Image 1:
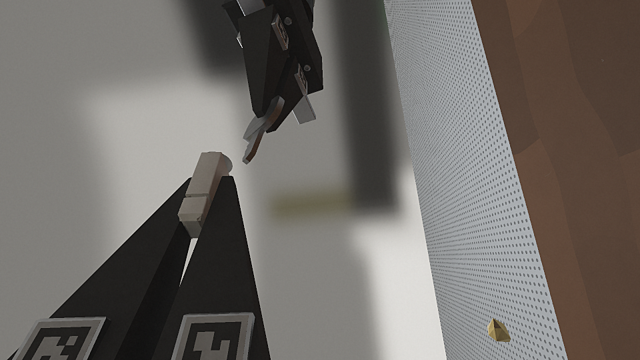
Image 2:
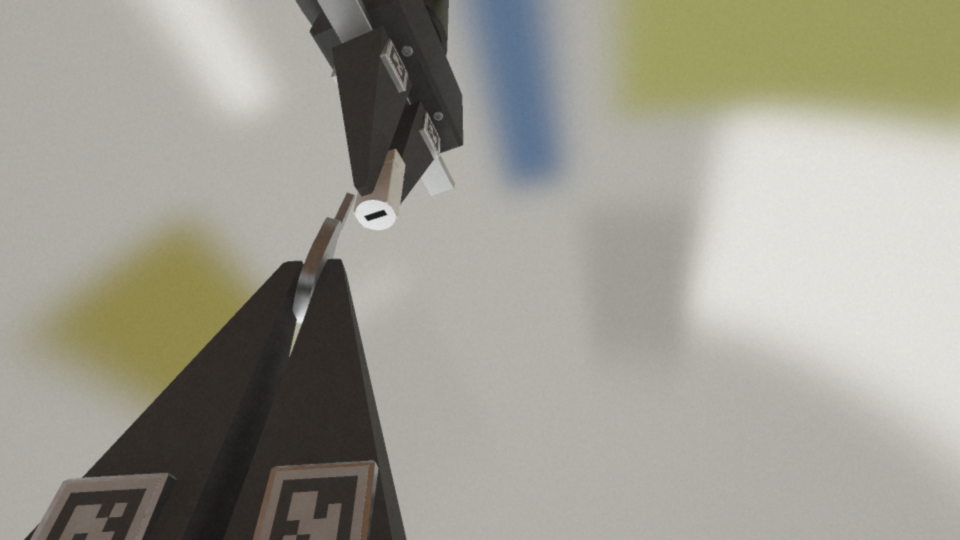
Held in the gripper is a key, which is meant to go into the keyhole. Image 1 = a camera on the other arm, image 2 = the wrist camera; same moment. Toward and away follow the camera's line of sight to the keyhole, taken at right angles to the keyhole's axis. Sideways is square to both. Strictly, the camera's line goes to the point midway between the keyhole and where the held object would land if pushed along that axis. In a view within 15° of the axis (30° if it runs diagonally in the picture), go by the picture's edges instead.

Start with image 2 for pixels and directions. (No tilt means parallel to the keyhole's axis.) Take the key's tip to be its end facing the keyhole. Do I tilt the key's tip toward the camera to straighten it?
Yes.
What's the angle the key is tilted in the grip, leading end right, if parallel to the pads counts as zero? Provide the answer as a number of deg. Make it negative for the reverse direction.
6
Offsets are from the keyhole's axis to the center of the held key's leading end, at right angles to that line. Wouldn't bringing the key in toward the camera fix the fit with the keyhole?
No
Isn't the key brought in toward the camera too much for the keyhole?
Yes
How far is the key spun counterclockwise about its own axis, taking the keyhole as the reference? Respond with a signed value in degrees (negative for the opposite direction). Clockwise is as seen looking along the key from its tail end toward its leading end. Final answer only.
48
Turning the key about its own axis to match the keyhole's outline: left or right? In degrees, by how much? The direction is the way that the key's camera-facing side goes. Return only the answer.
Right, 48°
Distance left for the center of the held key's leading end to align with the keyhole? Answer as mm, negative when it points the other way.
-9.2
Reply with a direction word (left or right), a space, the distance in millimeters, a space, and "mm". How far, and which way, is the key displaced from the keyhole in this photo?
left 9.2 mm
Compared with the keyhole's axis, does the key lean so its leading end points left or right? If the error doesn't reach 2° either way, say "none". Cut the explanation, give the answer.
Right
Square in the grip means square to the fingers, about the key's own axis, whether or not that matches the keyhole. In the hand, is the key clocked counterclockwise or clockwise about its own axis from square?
Clockwise
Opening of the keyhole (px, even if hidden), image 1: [216, 163]
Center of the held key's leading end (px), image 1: [246, 161]
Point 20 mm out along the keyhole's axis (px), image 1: [225, 135]
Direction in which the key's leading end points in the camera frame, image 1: [-0.08, 0.68, -0.73]
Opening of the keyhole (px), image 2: [375, 215]
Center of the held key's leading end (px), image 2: [350, 197]
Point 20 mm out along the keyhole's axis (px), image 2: [368, 256]
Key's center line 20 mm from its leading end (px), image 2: [333, 235]
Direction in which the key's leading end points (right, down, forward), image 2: [0.05, -0.68, 0.73]
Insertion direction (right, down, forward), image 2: [-0.04, -0.74, 0.67]
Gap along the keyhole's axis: 3.0 mm
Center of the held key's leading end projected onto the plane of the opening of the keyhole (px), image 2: [352, 191]
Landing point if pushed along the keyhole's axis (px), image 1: [244, 166]
